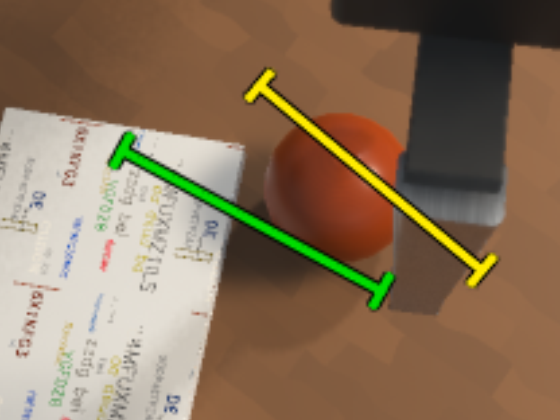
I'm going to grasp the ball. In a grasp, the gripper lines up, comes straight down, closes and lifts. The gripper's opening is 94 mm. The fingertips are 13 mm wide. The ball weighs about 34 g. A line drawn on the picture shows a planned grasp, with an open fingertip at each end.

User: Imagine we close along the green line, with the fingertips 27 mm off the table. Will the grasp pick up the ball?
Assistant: No
